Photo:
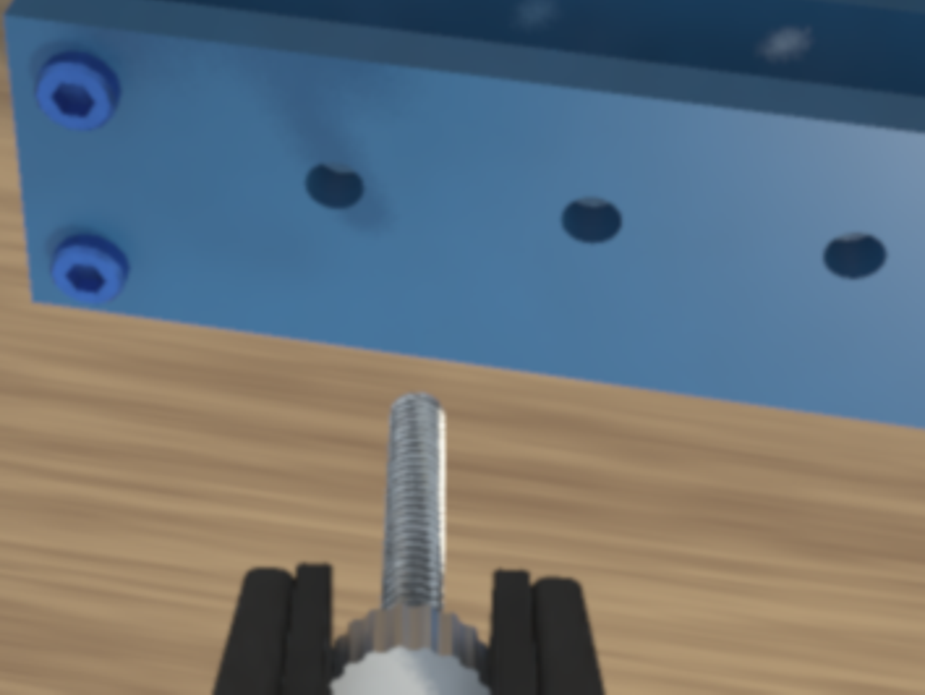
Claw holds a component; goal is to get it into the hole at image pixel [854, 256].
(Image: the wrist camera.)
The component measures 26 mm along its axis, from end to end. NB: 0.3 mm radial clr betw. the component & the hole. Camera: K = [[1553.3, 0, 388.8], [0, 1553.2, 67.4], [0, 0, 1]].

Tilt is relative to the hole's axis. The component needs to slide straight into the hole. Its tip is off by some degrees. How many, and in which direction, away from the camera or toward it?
7.9 degrees, away from the camera.
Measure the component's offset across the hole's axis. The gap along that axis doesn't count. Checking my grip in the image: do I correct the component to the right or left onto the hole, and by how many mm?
Right, 31.7 mm
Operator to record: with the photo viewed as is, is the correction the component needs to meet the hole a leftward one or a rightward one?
Rightward
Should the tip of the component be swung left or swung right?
It should be swung right.
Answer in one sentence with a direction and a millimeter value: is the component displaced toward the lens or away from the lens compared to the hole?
It is displaced 4.7 mm away from the lens.
